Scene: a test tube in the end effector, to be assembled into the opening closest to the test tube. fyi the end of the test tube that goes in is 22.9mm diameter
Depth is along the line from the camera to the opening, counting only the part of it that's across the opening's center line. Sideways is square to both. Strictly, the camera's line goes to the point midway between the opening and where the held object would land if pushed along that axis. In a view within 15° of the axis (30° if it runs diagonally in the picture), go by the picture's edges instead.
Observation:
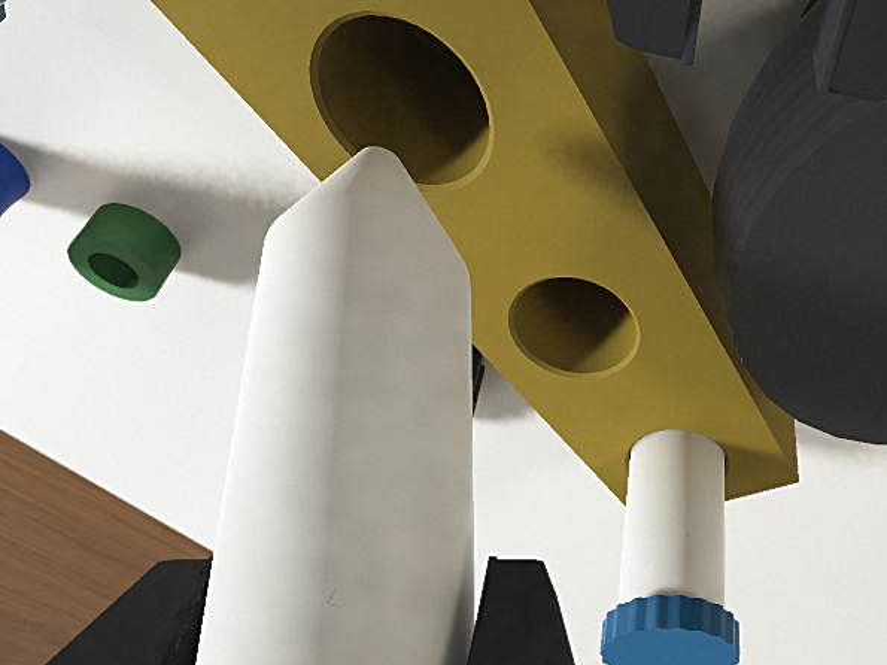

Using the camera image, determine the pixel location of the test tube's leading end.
[380, 166]
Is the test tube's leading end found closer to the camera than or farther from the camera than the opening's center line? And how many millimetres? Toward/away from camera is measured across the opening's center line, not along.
0.2 mm closer
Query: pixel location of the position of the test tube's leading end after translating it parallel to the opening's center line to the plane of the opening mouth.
[405, 110]
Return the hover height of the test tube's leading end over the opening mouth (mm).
14.7
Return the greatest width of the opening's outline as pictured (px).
198
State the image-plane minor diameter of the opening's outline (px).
138
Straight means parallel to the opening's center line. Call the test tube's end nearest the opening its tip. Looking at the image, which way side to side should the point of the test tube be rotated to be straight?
Right
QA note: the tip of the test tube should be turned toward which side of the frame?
Right
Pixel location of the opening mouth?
[405, 110]
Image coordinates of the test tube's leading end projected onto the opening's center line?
[379, 166]
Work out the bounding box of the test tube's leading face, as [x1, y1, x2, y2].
[356, 146, 403, 184]
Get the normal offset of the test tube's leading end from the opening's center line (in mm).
0.2
